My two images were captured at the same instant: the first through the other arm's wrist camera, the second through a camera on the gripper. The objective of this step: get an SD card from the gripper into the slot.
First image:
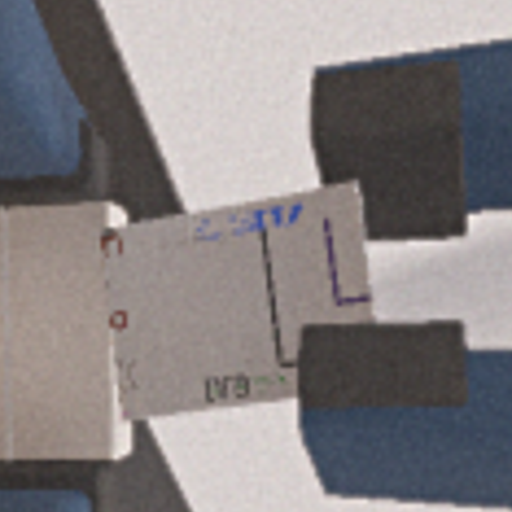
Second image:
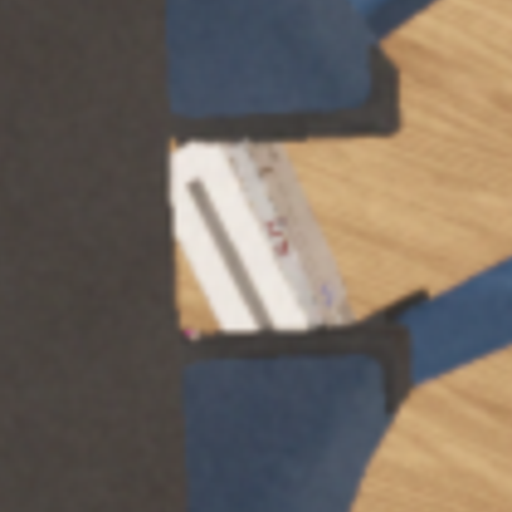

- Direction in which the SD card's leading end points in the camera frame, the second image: [0.02, -0.10, 0.99]
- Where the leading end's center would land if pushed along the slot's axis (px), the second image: (309, 215)
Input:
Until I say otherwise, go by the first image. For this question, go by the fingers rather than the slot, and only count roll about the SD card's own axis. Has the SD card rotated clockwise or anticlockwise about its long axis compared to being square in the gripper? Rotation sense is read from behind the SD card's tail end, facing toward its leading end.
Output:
Anticlockwise
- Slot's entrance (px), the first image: (121, 331)
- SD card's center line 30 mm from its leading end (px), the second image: (280, 236)
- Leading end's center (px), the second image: (306, 215)
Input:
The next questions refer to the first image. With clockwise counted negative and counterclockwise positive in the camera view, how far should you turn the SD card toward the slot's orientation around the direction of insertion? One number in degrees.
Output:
+4°
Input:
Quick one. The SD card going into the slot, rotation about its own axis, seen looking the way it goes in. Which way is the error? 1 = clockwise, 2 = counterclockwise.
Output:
1
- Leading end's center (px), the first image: (112, 325)
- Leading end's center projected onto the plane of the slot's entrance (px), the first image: (100, 326)
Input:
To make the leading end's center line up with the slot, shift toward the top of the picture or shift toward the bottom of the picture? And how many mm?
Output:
Down, 0.7 mm
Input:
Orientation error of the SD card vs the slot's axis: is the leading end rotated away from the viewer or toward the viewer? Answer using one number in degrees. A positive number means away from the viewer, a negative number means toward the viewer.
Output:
8
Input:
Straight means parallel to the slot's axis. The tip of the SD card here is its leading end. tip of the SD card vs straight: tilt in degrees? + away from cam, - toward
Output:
+8°
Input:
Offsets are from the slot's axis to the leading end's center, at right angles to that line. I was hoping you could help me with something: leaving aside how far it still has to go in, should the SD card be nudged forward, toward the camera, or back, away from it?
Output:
back
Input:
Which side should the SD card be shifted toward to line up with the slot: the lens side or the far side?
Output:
the far side
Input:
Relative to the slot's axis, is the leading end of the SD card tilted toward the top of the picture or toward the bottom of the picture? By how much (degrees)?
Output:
Down, 7°
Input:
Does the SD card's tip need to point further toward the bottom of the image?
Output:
No
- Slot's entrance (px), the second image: (230, 255)
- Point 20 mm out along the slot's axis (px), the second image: (178, 266)
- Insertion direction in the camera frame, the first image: [-0.98, 0.03, 0.20]
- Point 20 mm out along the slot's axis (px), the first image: (269, 326)
